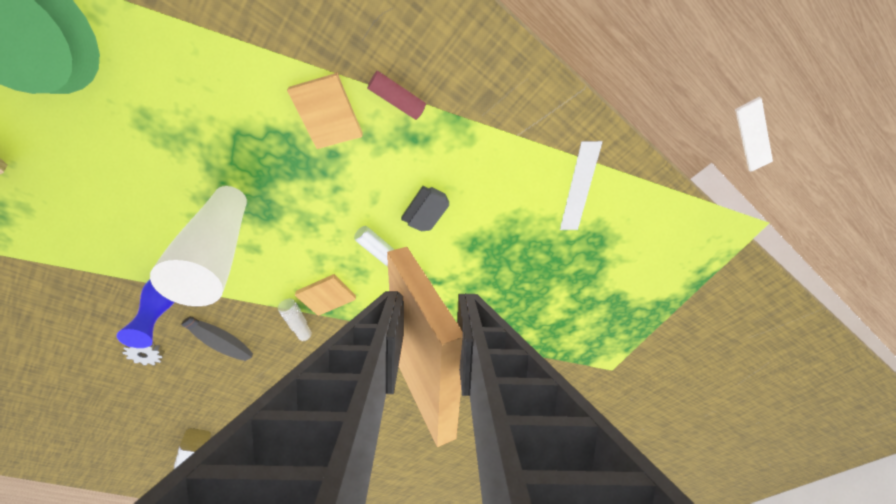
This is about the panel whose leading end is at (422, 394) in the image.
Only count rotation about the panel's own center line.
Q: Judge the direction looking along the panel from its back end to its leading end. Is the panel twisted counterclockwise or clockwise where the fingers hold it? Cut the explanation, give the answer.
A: Counterclockwise

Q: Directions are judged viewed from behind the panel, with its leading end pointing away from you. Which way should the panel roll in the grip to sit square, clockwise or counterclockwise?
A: Clockwise
